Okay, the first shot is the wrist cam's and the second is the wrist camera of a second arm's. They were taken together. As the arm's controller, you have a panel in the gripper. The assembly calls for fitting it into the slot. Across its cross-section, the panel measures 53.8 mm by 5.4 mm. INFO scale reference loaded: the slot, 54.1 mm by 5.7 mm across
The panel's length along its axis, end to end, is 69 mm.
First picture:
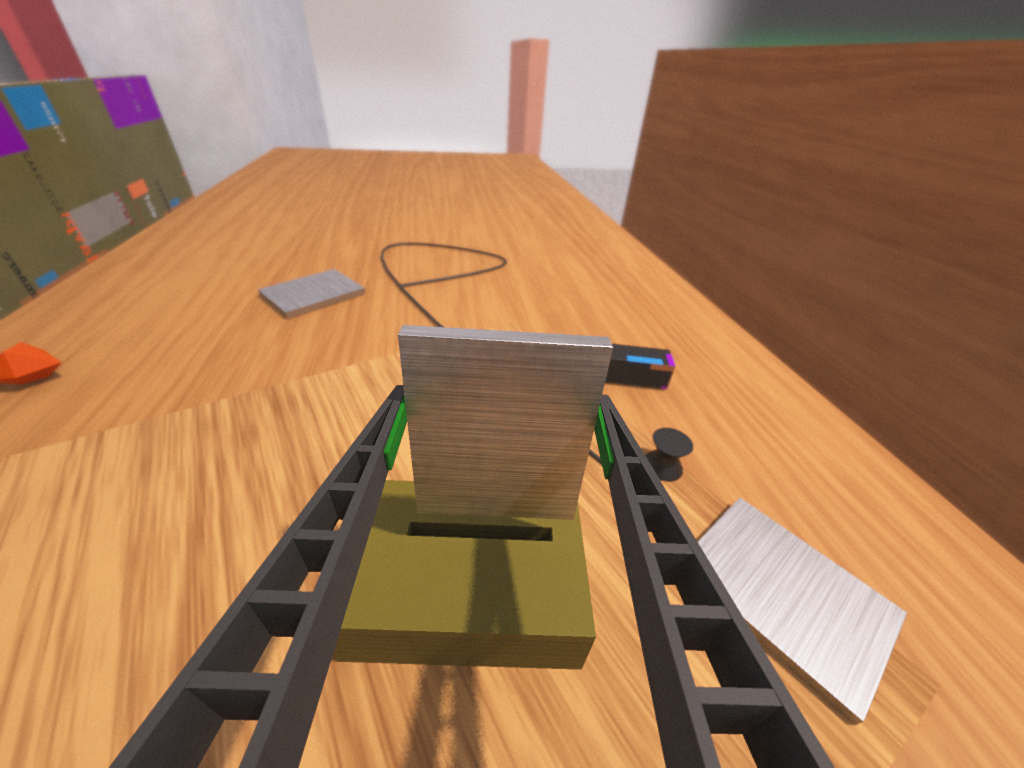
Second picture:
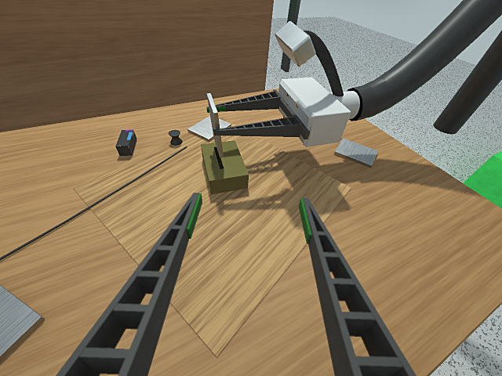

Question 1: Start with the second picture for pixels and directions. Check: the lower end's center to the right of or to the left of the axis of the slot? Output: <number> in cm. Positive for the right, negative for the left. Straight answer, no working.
0.1
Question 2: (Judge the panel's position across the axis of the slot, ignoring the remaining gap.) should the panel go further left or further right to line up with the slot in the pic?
further left
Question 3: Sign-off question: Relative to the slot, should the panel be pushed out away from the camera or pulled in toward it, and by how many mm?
In toward the camera, 6 mm
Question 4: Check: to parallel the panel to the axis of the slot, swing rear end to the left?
No
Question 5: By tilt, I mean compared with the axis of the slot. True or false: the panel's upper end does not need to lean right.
false
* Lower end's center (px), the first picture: (496, 510)
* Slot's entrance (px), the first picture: (480, 531)
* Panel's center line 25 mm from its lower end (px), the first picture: (499, 458)
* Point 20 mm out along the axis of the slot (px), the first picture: (480, 498)
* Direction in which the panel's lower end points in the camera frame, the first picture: [-0.06, 0.82, 0.57]
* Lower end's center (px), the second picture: (218, 146)
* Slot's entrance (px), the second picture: (218, 157)
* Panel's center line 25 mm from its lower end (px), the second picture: (216, 132)
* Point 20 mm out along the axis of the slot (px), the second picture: (217, 146)
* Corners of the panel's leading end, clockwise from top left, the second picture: (213, 136), (216, 136), (223, 157), (219, 158)
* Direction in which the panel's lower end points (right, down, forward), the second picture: [-0.01, 0.66, 0.75]
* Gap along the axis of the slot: 1.6 cm
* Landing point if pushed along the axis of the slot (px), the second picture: (218, 155)
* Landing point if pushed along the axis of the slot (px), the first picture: (494, 535)
